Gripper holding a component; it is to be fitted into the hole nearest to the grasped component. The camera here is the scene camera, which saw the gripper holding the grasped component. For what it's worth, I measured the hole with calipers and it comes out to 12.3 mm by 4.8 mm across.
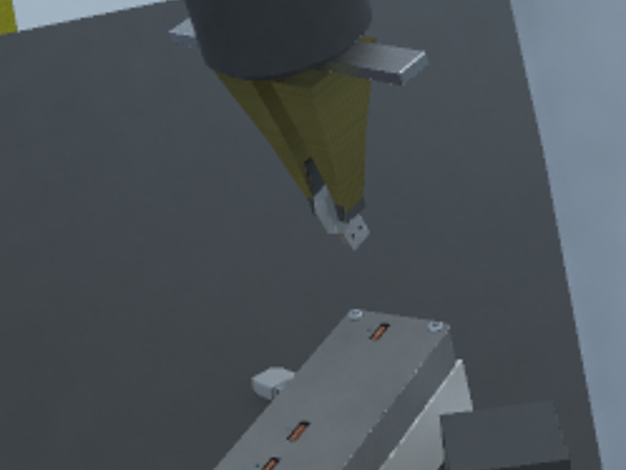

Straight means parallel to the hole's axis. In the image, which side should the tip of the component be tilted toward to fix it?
Left
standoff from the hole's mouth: 45.8 mm
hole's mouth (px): (379, 331)
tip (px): (358, 241)
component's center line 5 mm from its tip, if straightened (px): (356, 231)
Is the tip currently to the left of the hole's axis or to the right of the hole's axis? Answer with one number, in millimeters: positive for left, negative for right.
0.0
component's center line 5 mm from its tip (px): (353, 233)
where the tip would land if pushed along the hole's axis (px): (379, 331)
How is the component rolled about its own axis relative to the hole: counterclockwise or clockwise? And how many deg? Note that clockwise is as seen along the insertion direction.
Unclear from this view: somewhere between 26.0 deg clockwise and 12.0 deg counterclockwise. A closer look or another angle would help.
